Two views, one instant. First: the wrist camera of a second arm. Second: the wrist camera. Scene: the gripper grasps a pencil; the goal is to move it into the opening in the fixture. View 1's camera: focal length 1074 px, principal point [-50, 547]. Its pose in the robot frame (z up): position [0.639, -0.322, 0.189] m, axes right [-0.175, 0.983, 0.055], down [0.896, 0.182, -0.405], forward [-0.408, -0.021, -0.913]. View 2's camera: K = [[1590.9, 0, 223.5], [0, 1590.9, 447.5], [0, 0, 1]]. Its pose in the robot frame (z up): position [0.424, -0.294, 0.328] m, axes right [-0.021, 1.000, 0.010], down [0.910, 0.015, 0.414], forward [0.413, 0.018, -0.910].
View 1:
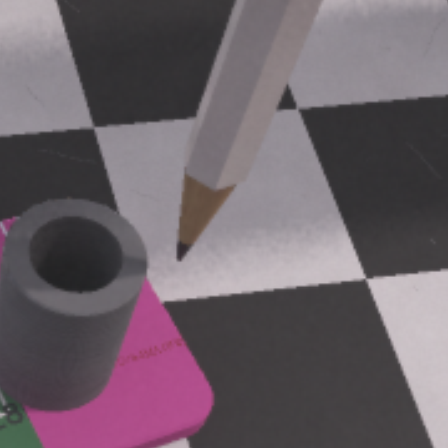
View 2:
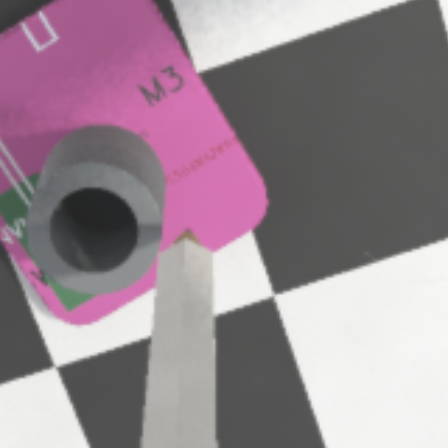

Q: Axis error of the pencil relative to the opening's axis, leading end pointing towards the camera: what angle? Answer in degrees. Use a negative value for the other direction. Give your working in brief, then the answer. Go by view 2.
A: If it were straight, the pencil would be seen about 17° from end-on
It's seen about 17° from end-on
Its tail end leans 17 - 17 = 0°
Final answer: 0
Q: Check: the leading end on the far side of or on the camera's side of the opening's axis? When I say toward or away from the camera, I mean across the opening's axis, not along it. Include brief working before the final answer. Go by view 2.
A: View 2: leading end at [187, 230], opening at [93, 230]
View 1: leading end at [179, 258], opening at [76, 254]
Let g be the gap along the axis, d the offset away from view 2's camera, and s the offset to the right in view 2
s ≈ 17.5 mm
In view 2 it looks -4.0 mm out along the axis: 0.29 g + 0.95 d - 0.09 s = -4.0
In view 1 it looks 3.2 mm out along the axis: 0.65 g - 0.76 d - 0.05 s = 3.2
Solving: g = 2.4 mm, d = -3.3 mm
Final answer: camera's side
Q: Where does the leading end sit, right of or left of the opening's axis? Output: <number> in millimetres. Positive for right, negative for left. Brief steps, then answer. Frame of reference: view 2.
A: Leading end at [187, 230], opening at [93, 230]
Gap along the axis ≈ 2.3 mm
Pushed straight in, it lands at [188, 227]
Its miss has a component of 92.8 px right
Scale that way ≈ 5.32 px/mm
Offset = 92.8 / 5.32 = 17.4 mm
Final answer: 17.4
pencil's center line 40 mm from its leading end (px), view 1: [250, 73]
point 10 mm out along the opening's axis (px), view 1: [85, 215]
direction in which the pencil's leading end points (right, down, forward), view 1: [-0.06, 0.40, 0.91]
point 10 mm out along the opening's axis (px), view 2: [90, 246]
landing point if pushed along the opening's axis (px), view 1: [175, 267]
